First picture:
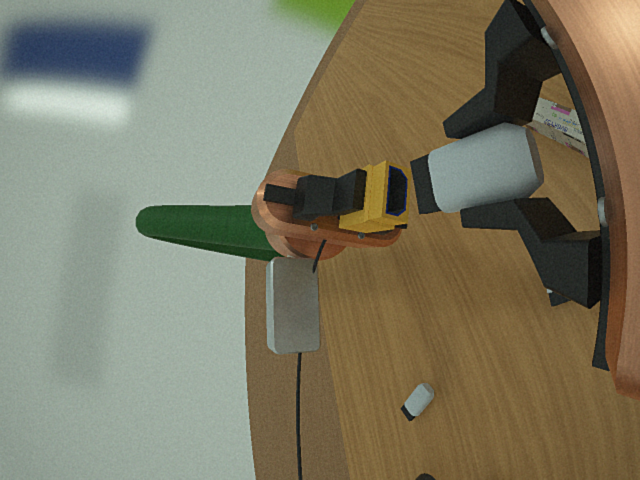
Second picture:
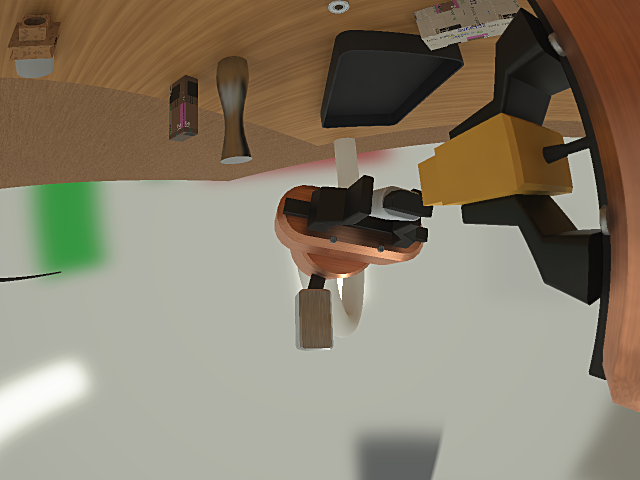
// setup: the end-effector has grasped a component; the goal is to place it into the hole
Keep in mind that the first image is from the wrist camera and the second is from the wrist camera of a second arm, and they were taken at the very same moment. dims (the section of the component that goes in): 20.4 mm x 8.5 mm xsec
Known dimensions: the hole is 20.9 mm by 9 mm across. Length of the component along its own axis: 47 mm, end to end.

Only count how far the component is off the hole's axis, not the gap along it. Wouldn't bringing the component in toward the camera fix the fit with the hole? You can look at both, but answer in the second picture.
No

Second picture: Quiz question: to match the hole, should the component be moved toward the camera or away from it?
Away from it

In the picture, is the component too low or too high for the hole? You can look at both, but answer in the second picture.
It's too low in the picture.

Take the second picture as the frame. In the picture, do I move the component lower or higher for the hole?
Move it higher in the picture.

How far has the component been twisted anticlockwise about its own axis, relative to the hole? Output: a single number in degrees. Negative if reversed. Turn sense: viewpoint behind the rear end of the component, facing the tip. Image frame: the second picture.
15.4

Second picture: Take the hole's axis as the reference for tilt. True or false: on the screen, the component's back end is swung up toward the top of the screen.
True

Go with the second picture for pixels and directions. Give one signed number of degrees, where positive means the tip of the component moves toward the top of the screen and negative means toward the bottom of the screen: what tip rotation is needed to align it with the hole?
5.3

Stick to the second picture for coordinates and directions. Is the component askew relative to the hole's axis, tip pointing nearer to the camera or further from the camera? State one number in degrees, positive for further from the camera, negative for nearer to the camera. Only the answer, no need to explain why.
-4.1

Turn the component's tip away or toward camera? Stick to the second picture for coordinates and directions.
away
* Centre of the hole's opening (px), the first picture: (397, 191)
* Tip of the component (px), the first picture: (421, 187)
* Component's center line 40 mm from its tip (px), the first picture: (515, 160)
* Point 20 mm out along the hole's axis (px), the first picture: (426, 182)
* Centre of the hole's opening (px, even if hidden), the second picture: (449, 185)
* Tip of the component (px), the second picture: (414, 202)
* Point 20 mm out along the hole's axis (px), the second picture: (422, 193)
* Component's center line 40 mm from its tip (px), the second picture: (380, 205)
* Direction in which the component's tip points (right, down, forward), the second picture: [0.16, 0.10, -0.98]
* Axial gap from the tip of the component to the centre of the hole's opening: 0.0215 m
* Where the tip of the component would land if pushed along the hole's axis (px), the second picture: (443, 194)
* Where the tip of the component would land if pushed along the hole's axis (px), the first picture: (390, 197)
